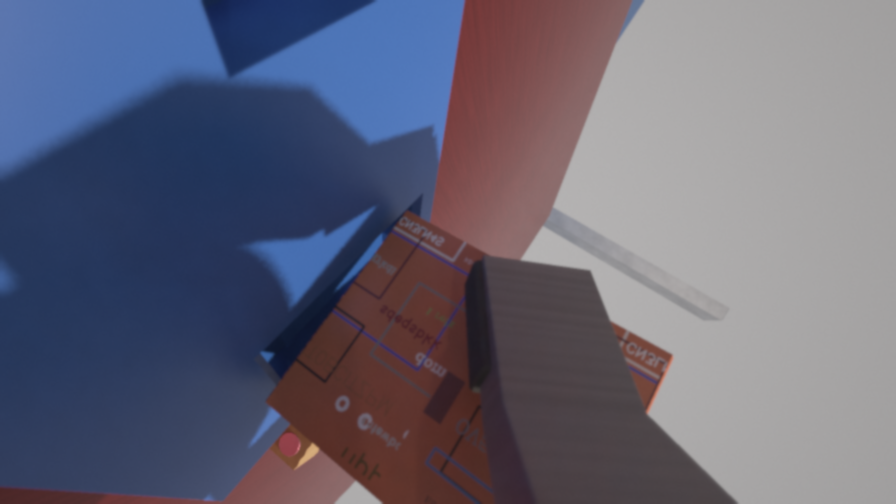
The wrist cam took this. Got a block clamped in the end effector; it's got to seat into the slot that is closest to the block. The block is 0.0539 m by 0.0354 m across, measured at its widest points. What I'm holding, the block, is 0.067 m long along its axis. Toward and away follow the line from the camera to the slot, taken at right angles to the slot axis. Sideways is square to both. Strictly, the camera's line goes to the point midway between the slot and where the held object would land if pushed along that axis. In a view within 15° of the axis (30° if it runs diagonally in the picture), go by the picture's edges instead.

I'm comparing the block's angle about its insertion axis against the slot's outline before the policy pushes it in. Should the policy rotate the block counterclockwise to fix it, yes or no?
No.

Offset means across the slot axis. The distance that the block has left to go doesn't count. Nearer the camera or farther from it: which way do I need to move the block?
Farther from it.

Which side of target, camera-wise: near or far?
Near.

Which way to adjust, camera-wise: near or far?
Far.

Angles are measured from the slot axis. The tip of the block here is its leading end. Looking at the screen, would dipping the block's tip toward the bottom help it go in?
No

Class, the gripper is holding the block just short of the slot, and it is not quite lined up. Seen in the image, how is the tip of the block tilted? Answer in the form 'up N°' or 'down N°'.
down 2°

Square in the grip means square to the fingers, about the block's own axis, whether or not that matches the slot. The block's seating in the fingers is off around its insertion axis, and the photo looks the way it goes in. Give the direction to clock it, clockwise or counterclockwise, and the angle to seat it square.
clockwise, 27°

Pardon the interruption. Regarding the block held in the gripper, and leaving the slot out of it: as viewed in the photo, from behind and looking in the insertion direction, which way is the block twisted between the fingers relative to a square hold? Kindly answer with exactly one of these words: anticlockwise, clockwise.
anticlockwise

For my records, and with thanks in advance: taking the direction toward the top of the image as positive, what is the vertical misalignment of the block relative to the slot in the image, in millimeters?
-2.5 mm

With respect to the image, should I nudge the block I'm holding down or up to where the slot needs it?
up

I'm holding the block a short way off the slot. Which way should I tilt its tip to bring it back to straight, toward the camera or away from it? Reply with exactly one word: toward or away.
toward

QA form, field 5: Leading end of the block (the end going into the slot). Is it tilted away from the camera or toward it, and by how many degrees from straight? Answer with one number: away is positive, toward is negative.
6°
